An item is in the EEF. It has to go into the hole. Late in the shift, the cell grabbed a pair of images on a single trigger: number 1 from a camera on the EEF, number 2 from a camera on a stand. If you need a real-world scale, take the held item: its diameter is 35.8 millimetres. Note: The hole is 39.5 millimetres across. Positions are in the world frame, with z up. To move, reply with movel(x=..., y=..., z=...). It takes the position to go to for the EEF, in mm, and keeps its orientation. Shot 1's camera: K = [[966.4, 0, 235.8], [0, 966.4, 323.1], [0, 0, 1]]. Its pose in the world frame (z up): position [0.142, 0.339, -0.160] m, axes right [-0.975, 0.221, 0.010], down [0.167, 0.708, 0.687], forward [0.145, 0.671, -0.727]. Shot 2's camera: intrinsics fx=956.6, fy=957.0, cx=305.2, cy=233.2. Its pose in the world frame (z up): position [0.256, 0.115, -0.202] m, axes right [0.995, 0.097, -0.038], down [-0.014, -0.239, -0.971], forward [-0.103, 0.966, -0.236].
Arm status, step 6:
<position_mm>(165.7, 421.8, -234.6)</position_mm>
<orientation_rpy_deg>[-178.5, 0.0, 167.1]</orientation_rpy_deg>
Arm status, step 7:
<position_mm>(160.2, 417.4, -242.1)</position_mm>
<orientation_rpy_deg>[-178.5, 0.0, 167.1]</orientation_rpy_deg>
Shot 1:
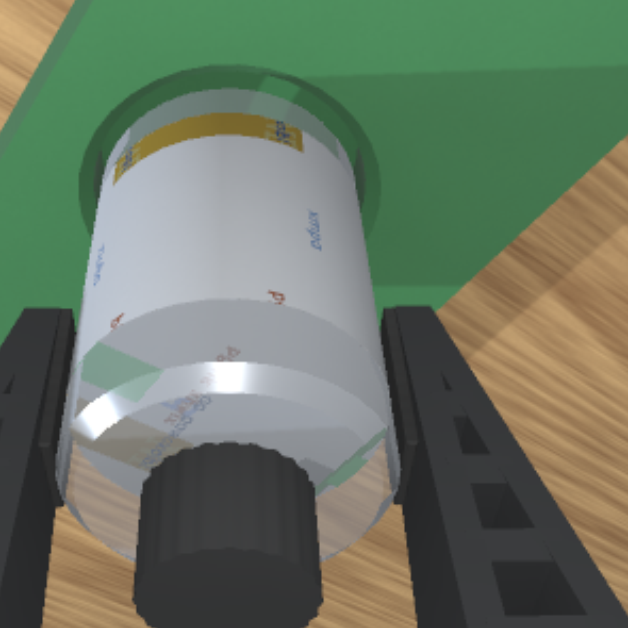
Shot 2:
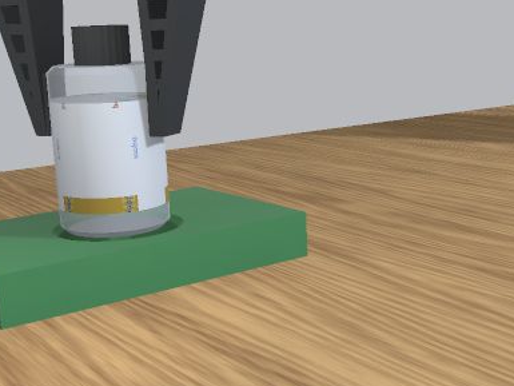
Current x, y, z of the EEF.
(160.2, 417.4, -242.1)

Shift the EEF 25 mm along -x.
movel(x=135.2, y=417.4, z=-242.1)

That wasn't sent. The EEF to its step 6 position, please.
movel(x=165.7, y=421.8, z=-234.6)

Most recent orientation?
[-178.5, 0.0, 167.1]
